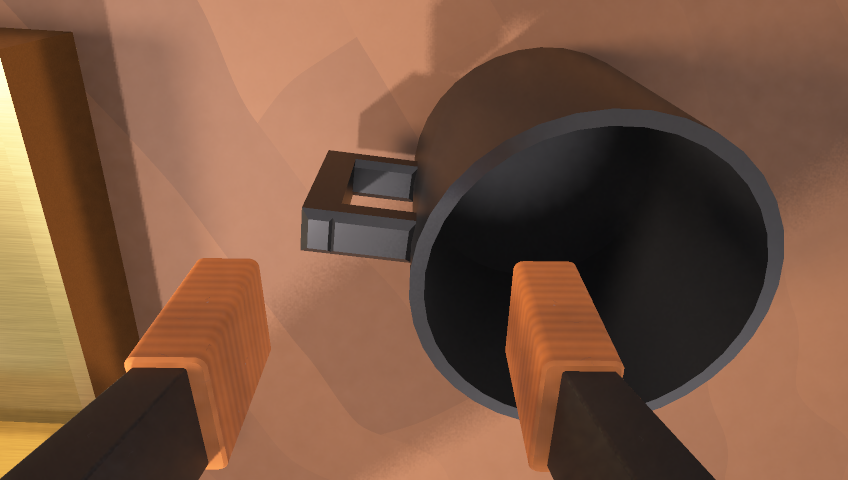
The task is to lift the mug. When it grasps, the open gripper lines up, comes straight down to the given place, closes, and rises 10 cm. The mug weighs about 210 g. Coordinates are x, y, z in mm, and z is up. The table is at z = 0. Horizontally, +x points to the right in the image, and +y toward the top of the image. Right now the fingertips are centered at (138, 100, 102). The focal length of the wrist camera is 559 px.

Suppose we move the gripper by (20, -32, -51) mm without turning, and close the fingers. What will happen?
It's held firmly, and lifts cleanly.
